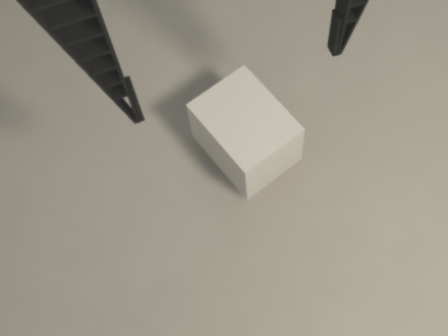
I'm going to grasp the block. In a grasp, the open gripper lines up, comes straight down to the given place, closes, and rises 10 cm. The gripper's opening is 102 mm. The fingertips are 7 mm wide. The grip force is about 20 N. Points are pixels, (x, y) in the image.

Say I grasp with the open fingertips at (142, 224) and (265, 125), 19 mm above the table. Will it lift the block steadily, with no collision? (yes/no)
no
